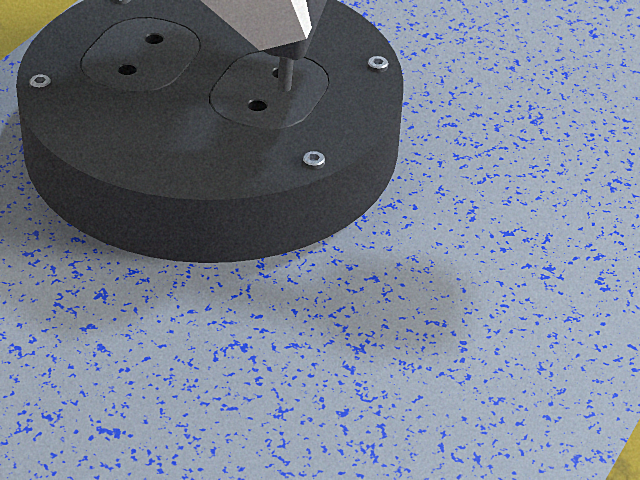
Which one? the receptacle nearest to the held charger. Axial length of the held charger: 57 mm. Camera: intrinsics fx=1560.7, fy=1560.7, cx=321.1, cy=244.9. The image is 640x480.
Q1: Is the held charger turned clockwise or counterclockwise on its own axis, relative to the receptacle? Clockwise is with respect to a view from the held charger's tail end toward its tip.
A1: counterclockwise
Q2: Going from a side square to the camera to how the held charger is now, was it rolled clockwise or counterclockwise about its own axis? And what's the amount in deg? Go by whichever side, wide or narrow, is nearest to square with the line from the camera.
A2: clockwise, 11°
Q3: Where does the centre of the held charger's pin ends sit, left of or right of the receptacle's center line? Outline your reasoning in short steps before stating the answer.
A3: Tip at (291, 70), receptacle at (269, 88)
Gap along the axis ≈ 6.9 mm
Pushed straight in, it lands at (290, 88)
Its miss has a component of 21.2 px right
Scale that way ≈ 3.17 px/mm
Offset = 21.2 / 3.17 = 6.7 mm
Answer: right
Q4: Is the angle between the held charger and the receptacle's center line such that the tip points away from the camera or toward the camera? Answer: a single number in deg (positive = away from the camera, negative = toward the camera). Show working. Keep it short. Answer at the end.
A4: If it were straight, the held charger would be seen about 55° from end-on
It's seen about 52° from end-on
Its tail end leans 55 - 52 = 3° toward the camera, so its tip points away from the camera
Answer: 3
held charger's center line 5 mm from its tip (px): (292, 57)
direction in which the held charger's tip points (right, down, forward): [-0.09, 0.71, 0.70]
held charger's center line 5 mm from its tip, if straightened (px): (291, 57)
